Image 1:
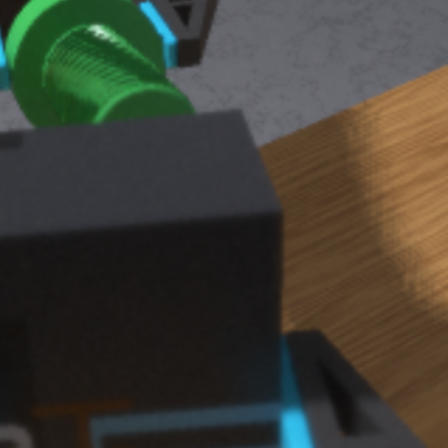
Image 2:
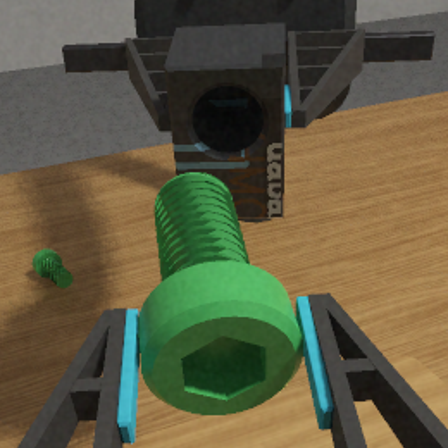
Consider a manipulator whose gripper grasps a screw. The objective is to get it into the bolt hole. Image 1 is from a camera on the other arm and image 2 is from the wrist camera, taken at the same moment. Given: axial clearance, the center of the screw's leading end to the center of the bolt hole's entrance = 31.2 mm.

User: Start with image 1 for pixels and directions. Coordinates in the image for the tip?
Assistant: (147, 144)
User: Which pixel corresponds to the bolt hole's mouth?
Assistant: (115, 240)
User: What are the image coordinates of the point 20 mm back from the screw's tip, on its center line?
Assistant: (111, 99)
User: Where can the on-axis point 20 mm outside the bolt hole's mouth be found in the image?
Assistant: (109, 168)
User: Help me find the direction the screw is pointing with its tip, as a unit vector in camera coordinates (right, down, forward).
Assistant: [0.22, 0.50, -0.84]
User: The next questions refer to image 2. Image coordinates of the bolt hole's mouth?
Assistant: (227, 123)
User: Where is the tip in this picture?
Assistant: (192, 205)
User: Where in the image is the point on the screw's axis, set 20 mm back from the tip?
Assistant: (205, 267)
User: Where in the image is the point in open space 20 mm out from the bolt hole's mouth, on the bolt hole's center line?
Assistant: (222, 168)
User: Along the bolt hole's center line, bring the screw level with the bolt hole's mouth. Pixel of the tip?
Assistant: (205, 130)
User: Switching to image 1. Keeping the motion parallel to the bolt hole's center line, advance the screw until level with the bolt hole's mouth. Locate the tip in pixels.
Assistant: (165, 250)
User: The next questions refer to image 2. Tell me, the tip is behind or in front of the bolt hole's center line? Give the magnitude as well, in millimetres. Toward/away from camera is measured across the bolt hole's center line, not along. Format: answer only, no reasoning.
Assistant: 2.6 mm behind
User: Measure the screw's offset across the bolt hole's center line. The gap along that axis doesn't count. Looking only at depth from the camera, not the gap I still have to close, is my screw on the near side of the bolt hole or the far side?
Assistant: It's on the far side.
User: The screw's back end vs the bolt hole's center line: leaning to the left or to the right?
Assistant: right
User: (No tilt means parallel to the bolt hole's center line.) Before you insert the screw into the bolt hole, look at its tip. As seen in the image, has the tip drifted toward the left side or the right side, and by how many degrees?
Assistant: The left side, 11 degrees
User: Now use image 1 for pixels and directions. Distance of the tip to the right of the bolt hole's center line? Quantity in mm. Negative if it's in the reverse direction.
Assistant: +5.1
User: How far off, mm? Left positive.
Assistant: -5.1 mm
